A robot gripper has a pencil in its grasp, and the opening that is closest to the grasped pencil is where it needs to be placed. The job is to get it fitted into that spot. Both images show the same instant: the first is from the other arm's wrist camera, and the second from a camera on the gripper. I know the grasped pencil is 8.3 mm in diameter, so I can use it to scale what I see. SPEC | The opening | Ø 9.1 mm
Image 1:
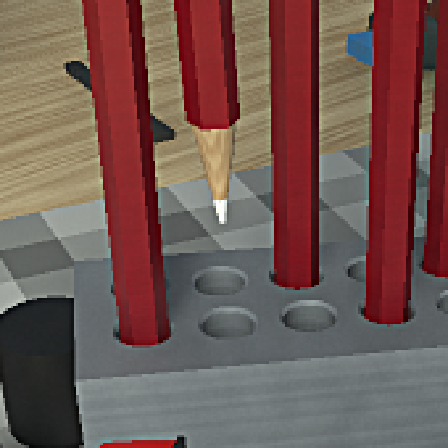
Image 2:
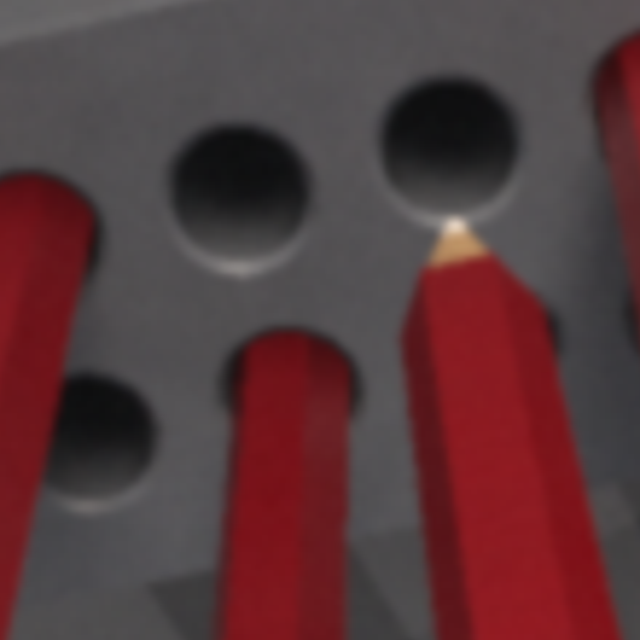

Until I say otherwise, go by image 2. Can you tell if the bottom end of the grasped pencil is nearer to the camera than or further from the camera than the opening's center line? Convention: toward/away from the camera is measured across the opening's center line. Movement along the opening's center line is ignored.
nearer
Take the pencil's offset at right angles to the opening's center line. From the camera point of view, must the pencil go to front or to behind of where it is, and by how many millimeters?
To behind, 2 mm
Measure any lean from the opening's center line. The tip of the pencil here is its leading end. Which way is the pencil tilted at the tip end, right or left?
Left
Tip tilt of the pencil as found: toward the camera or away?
As found, the tip is tilted 2° away from the camera.
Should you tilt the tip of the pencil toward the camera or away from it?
toward
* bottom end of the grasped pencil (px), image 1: (222, 221)
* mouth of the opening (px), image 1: (228, 322)
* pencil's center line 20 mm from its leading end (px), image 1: (212, 108)
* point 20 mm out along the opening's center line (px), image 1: (223, 221)
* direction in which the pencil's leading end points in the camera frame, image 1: [-0.04, 0.80, 0.60]
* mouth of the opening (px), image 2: (449, 151)
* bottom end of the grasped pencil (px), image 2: (453, 227)
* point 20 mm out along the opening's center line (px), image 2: (455, 249)
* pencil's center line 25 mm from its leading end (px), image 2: (477, 358)
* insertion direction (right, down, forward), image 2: [-0.02, -0.52, 0.85]
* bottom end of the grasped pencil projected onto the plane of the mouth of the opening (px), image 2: (447, 127)
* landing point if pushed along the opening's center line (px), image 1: (227, 327)
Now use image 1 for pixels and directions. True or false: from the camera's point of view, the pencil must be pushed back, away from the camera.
True
